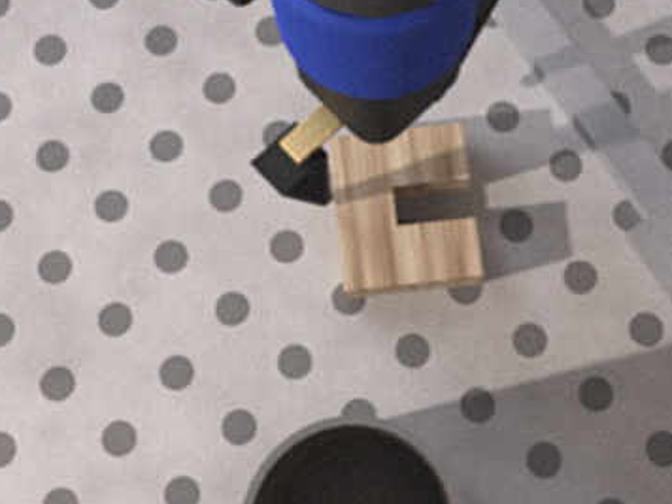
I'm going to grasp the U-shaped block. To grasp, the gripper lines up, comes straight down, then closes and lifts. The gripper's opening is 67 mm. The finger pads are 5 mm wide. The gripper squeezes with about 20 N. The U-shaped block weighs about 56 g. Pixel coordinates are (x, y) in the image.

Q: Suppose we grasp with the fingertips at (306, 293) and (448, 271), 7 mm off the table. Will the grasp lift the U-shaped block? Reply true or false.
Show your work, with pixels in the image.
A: Way in: a finger hits the U-shaped block at (452, 259).
Answer: false
